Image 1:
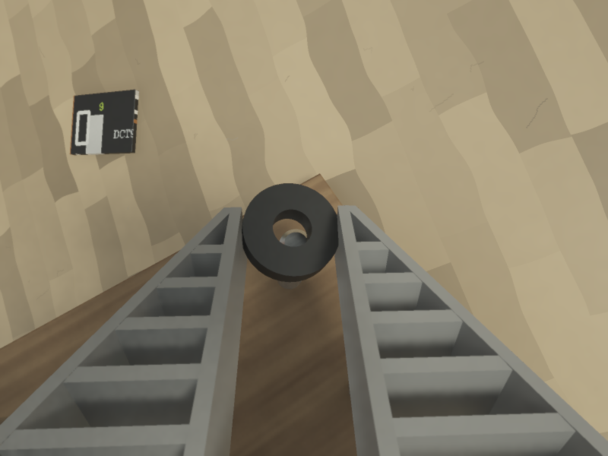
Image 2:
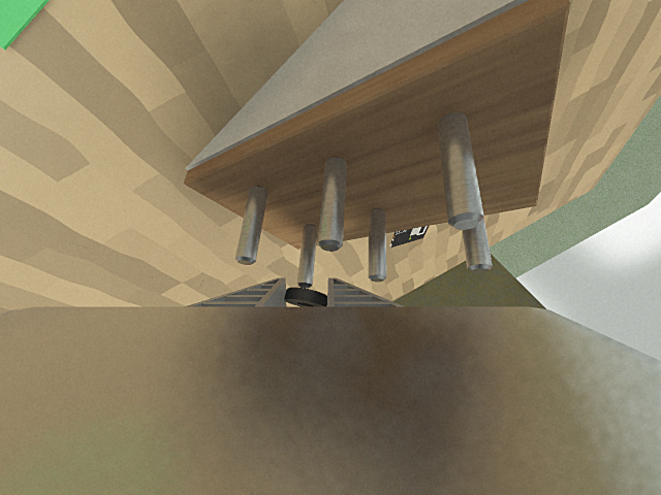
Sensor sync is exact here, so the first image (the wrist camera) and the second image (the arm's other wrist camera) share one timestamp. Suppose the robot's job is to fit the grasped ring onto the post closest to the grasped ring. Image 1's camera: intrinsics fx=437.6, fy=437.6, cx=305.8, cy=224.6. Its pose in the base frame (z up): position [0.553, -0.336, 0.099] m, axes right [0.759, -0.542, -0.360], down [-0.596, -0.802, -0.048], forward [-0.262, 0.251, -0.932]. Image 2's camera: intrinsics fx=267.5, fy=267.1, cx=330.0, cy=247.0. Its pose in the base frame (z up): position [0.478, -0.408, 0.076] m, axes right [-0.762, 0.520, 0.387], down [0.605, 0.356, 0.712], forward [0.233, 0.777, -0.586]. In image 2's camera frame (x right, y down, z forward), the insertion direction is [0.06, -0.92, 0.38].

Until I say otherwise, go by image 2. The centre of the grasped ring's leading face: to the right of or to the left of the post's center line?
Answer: right
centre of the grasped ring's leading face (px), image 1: [288, 236]
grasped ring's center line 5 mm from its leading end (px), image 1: [292, 227]
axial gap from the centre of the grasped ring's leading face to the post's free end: 0.27 cm
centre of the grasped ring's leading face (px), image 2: [308, 293]
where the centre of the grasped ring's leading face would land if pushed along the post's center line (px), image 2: [308, 287]
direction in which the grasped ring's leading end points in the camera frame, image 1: [-0.20, 0.36, 0.91]
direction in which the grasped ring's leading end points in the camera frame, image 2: [0.18, -0.91, 0.37]
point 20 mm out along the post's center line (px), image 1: [303, 206]
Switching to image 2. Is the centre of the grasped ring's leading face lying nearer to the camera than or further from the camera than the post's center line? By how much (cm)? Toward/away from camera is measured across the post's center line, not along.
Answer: further, 0.04 cm
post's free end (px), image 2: [304, 286]
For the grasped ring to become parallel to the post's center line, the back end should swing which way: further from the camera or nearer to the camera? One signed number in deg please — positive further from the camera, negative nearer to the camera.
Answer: -1.2
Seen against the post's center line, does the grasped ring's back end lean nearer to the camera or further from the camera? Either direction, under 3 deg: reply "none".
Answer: none
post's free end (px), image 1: [296, 243]
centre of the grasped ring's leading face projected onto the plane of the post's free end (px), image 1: [287, 240]
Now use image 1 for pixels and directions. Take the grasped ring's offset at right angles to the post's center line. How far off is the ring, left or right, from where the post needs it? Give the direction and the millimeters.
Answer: 1.9 mm left
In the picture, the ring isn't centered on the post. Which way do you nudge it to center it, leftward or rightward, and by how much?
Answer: Rightward, 1.9 mm
